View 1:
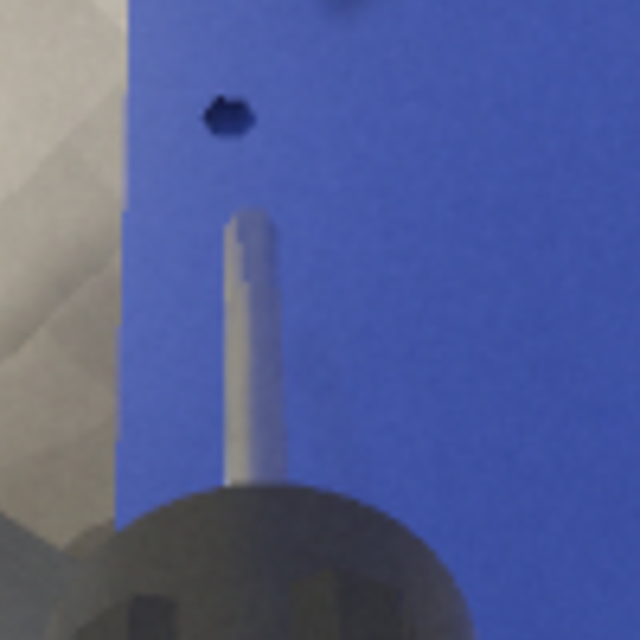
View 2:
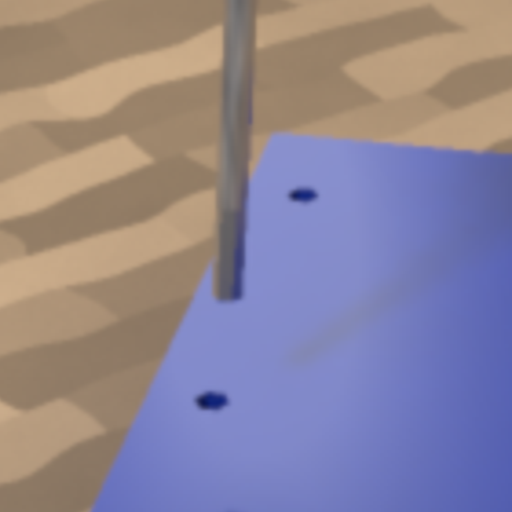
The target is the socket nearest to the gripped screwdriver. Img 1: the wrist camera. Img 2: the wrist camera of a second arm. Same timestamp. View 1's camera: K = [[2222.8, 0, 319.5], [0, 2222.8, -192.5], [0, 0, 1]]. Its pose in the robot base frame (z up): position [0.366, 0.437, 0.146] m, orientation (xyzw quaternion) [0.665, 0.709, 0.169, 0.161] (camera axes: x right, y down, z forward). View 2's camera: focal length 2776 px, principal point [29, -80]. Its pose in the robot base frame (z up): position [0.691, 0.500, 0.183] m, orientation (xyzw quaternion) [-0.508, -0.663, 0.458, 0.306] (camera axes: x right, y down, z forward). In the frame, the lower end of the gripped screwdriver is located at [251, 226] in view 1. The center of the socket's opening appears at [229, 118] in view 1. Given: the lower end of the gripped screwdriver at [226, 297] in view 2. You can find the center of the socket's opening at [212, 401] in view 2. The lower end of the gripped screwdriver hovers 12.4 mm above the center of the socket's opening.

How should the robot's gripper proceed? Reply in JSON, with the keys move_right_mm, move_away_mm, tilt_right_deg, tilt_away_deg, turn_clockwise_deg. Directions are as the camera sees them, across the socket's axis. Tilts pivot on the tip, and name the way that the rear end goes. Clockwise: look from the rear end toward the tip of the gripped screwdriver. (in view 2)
{"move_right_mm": -1.9, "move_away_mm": -0.1, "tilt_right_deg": -5, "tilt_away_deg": -10, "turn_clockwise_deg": 3}
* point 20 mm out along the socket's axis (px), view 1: [215, 312]
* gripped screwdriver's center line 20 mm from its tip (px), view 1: [255, 399]
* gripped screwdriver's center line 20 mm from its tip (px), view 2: [235, 111]
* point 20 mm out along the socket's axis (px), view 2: [205, 233]
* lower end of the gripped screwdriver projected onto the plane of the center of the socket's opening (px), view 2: [230, 400]
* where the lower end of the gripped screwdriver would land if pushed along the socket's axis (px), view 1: [256, 112]
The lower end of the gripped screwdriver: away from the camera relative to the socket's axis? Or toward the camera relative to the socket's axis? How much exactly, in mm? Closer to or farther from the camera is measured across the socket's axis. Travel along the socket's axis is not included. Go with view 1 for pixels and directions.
1 mm toward
